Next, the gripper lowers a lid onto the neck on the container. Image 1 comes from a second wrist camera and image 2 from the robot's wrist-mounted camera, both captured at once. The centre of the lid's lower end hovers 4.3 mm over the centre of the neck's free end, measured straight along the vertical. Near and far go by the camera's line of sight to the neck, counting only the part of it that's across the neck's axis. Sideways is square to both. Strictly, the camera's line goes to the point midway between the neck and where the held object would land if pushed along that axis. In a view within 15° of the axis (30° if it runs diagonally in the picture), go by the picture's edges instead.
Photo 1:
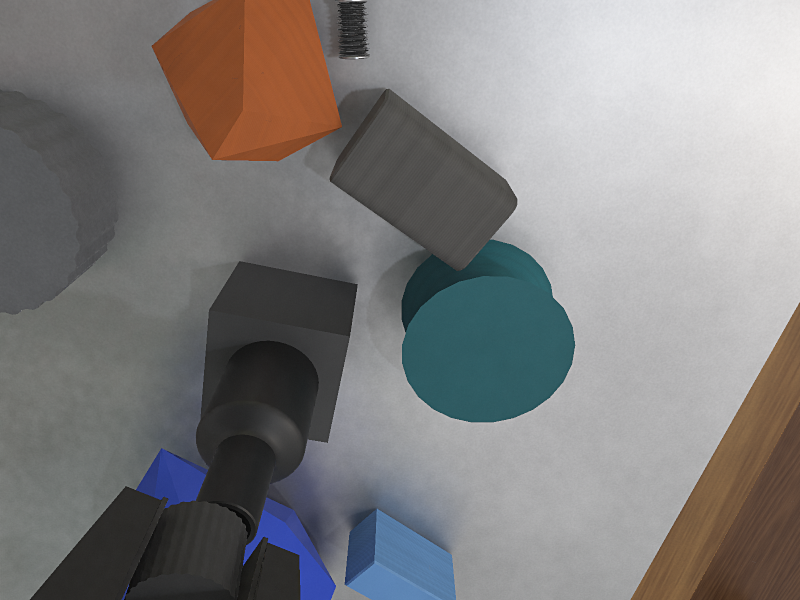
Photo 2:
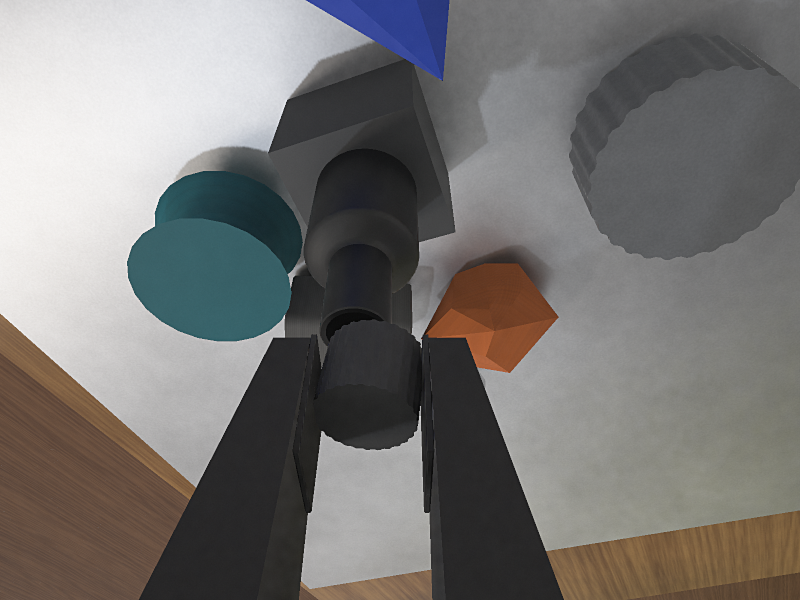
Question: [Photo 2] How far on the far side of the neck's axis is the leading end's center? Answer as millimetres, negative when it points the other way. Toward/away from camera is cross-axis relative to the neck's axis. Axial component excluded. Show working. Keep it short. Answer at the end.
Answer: Photo 2: leading end at [376, 354], neck at [355, 333]
Photo 1: leading end at [198, 534], neck at [222, 527]
Let g be the gap along the axis, d the offset away from photo 2's camera, and s the offset to the right in photo 2
s ≈ 4.1 mm
In photo 2 it looks 3.5 mm out along the axis: 0.71 g + 0.71 d - 0.02 s = 3.5
In photo 1 it looks 2.2 mm out along the axis: 0.77 g - 0.62 d - 0.16 s = 2.2
Solving: g = 4.3 mm, d = 0.7 mm
=> 0.7
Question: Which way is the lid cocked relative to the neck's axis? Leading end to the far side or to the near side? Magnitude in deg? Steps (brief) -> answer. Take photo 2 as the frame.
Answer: If it were straight, the lid would be seen about 47° from end-on
It's seen about 48° from end-on
Its rear end leans 48 - 47 = 1° to the far side, so its leading end points to the near side
=> 1° to the near side
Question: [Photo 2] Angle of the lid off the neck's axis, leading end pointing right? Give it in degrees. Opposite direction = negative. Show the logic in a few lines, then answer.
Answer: Leading end at [376, 354]
10 mm back along its center line: [368, 398]
If it were straight, that would be at [374, 398]
The difference has a component of 6.3 px left
At about 5.9 px/mm, that's 6.3 / 5.9 = 1.1 mm
Its rear end leans asin(1.1 / 10) = 6° that way, so its leading end points right
=> 6
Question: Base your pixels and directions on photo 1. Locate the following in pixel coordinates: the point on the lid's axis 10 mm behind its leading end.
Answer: [186, 583]
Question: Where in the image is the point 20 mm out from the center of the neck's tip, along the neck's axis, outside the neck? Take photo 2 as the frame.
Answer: [348, 421]
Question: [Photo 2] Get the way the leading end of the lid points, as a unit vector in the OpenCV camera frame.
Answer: [0.11, -0.67, 0.74]
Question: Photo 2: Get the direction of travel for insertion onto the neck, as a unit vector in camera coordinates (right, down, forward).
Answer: [0.00, -0.66, 0.75]
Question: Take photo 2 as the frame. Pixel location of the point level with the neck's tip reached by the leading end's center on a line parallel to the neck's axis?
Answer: [377, 337]
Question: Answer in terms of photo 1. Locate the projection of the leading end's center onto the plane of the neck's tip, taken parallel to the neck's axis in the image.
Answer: [205, 515]
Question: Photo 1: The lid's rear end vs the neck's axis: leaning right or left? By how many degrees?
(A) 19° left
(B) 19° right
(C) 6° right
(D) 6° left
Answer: C
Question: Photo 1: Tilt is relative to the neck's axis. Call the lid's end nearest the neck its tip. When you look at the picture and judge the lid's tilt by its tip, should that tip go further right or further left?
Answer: The tip should go further right.
